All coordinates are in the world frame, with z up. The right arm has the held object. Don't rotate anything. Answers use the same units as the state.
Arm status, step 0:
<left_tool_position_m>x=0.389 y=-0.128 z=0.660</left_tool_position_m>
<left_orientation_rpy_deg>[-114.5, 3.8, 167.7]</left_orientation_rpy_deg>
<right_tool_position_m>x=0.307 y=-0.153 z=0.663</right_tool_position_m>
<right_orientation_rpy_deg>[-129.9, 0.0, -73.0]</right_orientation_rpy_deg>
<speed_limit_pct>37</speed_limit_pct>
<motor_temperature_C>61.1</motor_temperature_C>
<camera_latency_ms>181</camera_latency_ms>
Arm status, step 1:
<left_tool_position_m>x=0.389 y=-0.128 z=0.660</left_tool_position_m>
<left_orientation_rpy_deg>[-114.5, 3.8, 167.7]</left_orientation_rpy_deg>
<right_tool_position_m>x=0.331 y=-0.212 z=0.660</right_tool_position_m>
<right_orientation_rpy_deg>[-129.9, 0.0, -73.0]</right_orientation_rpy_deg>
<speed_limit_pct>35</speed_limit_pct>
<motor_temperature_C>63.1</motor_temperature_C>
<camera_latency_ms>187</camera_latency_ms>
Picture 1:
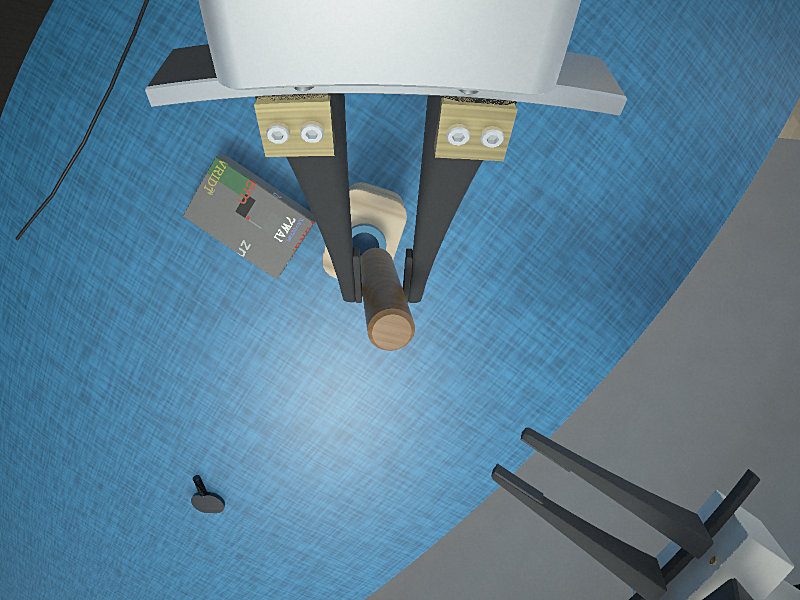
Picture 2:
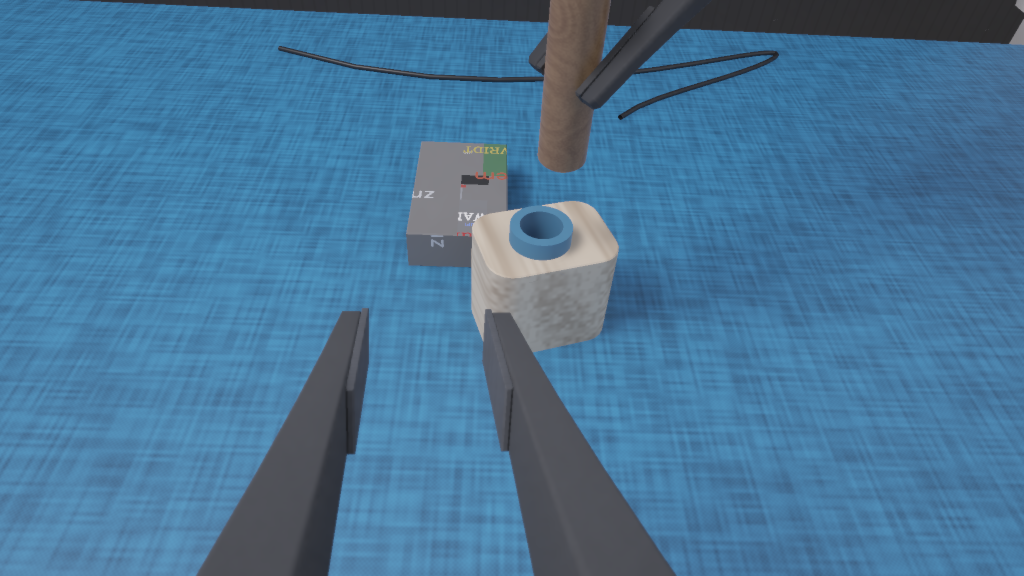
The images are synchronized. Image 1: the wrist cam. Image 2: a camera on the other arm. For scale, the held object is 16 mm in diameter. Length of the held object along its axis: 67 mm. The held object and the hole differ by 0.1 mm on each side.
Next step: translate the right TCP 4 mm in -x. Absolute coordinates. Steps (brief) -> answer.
Now at x=0.331 y=-0.212 z=0.660
Move by x=-0.004 y=0.000 z=0.000
x: 0.331 - 0.004 = 0.327
y: -0.212 + 0.000 = -0.212
z: 0.660 + 0.000 = 0.660
Answer: x=0.327 y=-0.212 z=0.660
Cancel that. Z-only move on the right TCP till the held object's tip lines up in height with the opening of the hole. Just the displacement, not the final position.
x=0.000 y=0.000 z=-0.032
